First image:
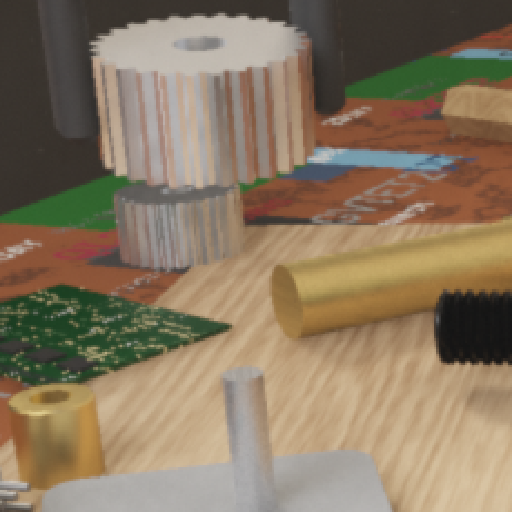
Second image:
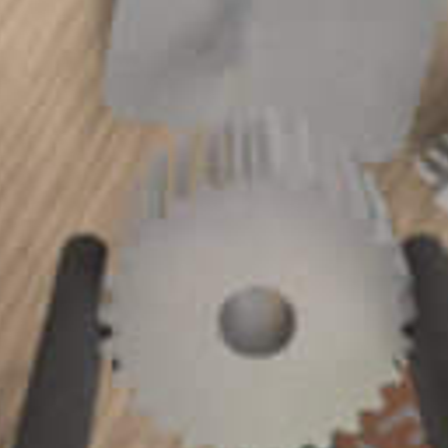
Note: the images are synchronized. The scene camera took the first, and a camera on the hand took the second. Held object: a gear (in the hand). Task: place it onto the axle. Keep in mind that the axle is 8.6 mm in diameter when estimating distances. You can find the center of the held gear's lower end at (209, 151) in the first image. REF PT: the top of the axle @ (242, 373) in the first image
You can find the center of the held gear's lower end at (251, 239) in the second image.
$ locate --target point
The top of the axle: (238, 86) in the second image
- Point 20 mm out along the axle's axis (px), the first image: (232, 278)
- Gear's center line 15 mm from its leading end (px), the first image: (202, 75)
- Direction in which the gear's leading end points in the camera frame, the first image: [0.00, 0.87, 0.49]
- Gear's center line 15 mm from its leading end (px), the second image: (255, 295)
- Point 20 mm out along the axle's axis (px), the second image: (240, 139)
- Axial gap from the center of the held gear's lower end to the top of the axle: 45.3 mm
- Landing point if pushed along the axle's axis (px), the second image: (245, 95)
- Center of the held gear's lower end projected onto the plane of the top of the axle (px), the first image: (233, 371)
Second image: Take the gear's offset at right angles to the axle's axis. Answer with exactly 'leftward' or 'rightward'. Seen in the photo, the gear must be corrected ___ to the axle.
leftward
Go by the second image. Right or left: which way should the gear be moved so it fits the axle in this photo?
left
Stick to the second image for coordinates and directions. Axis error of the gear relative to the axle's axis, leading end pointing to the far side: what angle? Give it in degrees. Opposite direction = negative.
7
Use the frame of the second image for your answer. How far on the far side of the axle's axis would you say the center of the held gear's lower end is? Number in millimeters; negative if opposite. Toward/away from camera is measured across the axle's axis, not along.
2.1
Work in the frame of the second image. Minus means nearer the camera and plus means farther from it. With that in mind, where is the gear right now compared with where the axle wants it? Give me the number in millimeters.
+2.1 mm
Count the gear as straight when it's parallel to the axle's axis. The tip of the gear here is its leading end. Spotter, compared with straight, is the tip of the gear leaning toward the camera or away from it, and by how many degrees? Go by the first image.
Away from the camera, 7°
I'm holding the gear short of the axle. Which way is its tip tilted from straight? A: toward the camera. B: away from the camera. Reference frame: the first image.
B
